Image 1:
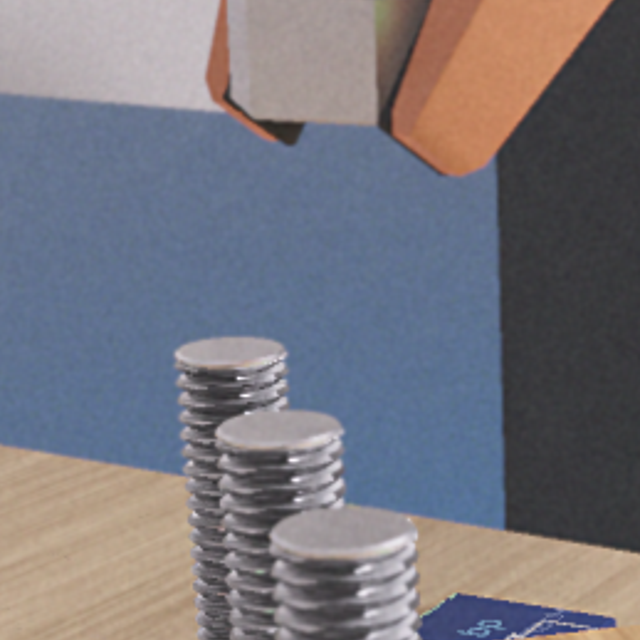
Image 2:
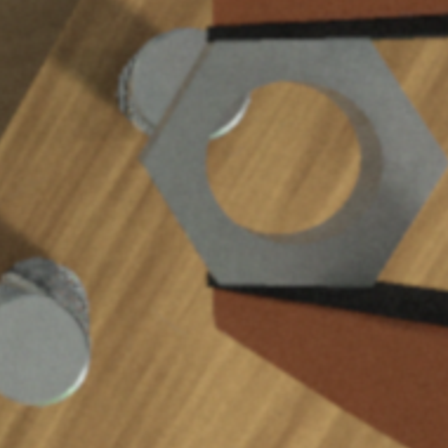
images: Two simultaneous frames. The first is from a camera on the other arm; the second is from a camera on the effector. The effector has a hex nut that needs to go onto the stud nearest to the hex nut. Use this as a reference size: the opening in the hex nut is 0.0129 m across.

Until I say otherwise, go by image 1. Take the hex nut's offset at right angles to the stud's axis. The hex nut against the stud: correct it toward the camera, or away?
away

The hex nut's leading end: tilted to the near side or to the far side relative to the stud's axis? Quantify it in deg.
0°

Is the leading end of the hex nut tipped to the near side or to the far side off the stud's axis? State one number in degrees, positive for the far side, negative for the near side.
0

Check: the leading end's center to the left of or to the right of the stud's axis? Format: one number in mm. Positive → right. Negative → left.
8.0

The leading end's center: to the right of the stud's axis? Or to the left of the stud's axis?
right
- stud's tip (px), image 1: [278, 425]
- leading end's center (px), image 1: [351, 108]
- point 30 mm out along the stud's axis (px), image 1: [258, 95]
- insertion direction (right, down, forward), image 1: [-0.01, 0.93, 0.37]
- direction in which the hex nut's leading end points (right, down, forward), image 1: [-0.03, 0.93, 0.37]
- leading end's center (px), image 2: [276, 157]
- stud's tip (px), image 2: [190, 84]
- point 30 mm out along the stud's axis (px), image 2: [214, 78]
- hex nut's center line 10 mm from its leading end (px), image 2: [292, 162]
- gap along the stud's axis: 29.1 mm
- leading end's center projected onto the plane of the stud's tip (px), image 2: [243, 151]
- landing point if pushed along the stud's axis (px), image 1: [366, 428]

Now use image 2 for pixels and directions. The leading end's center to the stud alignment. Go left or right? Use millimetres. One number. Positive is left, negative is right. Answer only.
4.9
